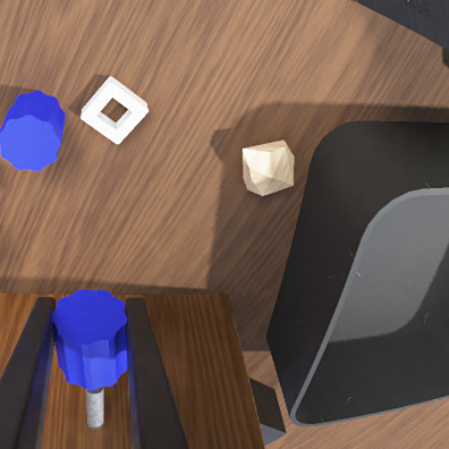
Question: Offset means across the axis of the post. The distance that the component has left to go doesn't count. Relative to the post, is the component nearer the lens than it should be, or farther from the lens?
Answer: Nearer
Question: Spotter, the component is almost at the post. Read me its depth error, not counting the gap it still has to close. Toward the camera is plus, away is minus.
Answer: +1.5 mm
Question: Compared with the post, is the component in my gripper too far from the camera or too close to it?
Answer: It's too close to the camera.
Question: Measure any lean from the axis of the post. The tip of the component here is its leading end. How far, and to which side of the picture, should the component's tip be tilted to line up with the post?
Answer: 2° to the left
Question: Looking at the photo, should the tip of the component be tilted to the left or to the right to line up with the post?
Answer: To the left.
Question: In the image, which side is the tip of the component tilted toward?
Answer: Right
